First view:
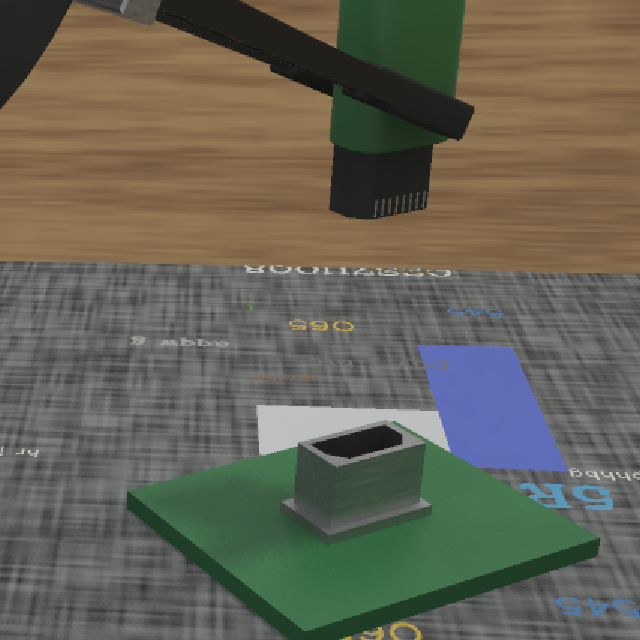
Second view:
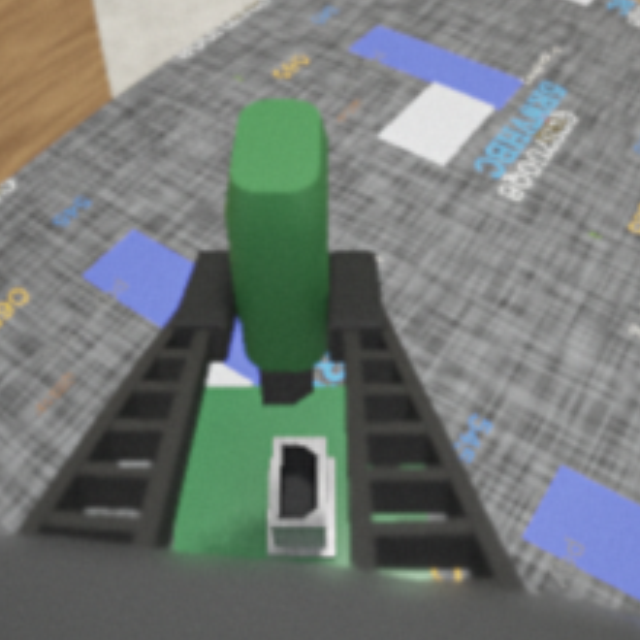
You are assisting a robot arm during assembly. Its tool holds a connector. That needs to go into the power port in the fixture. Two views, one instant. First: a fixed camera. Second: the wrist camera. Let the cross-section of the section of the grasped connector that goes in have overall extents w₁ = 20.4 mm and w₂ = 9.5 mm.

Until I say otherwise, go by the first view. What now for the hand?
It's lined up and straight, so slide it straight in.
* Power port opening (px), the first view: (361, 442)
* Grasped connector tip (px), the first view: (383, 208)
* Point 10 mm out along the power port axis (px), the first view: (365, 401)
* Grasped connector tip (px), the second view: (290, 360)
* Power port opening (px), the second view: (299, 481)
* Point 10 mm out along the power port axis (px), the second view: (297, 463)
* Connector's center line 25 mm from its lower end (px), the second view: (284, 275)
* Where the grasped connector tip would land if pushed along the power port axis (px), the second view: (299, 481)
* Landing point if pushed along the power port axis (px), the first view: (361, 442)
